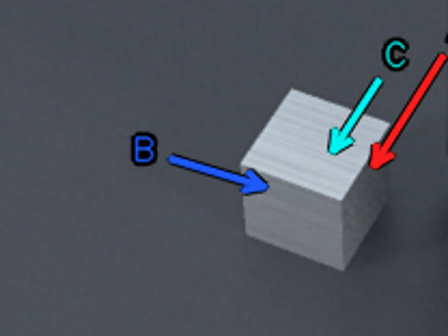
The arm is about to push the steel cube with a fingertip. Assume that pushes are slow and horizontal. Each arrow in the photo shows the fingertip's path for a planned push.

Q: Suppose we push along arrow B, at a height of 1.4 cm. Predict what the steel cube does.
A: It slides, and turns counterclockwise by about 30° (seen from above).
